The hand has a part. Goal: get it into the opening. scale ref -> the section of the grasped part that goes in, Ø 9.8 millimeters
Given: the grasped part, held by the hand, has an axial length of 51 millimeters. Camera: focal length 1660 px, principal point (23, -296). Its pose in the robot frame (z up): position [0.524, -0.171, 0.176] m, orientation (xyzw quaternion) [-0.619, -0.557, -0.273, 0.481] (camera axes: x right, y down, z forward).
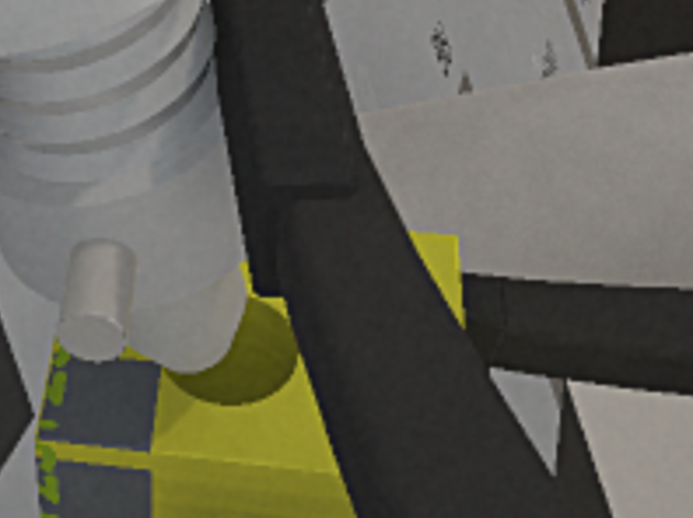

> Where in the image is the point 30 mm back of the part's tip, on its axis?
(81, 26)
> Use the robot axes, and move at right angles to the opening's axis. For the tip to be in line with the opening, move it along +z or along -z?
+z
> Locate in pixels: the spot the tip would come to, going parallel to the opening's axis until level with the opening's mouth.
(193, 372)
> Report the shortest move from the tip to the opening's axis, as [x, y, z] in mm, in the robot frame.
[-0.9, 2.8, 2.0]
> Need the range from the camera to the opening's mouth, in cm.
13.5 cm
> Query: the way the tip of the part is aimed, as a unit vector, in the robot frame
[0.79, 0.59, -0.17]
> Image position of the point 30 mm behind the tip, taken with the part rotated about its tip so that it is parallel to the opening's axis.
(187, 11)
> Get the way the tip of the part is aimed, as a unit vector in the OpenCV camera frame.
[0.29, 0.85, 0.44]
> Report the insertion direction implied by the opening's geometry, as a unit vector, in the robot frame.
[0.76, 0.52, -0.39]
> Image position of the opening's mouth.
(227, 346)
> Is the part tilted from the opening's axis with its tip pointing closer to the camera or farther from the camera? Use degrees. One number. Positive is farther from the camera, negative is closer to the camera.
1.3
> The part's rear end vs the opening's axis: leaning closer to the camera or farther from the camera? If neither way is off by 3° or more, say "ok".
ok
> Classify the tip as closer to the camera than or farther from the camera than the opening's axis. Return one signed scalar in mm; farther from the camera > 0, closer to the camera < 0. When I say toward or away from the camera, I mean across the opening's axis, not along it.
-2.5
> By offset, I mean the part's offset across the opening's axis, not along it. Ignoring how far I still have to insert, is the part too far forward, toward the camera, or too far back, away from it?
It's too far forward.
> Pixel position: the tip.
(192, 338)
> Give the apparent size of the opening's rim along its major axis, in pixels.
142 px
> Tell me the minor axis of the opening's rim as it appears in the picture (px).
113 px
